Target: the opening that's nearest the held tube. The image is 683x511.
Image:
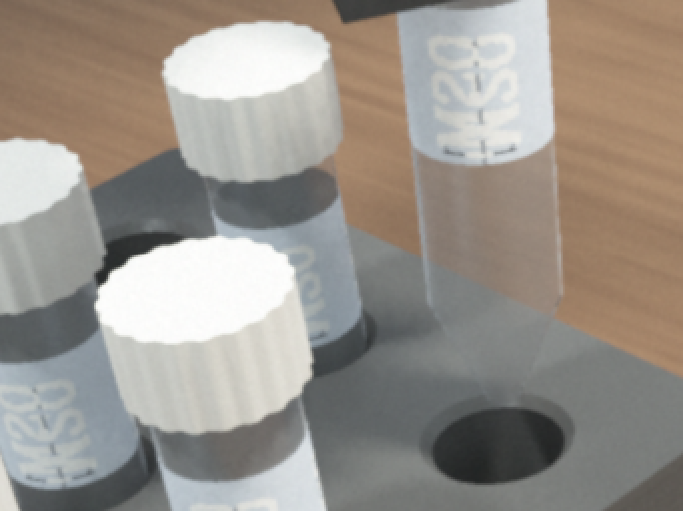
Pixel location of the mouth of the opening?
[497, 437]
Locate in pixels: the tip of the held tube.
[503, 396]
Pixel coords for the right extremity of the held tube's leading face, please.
[519, 394]
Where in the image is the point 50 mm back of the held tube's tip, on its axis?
[475, 49]
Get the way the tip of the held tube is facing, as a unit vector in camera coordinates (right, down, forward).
[0.01, 0.78, 0.63]
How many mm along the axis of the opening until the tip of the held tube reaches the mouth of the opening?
4.4 mm
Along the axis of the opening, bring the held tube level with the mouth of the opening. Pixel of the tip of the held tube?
[507, 422]
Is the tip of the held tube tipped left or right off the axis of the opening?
left
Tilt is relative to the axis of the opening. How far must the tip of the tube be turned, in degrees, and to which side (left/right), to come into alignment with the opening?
2.9 degrees, right
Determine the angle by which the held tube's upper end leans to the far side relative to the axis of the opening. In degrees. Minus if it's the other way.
1.1
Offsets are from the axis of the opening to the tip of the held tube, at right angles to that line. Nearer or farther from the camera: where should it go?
nearer
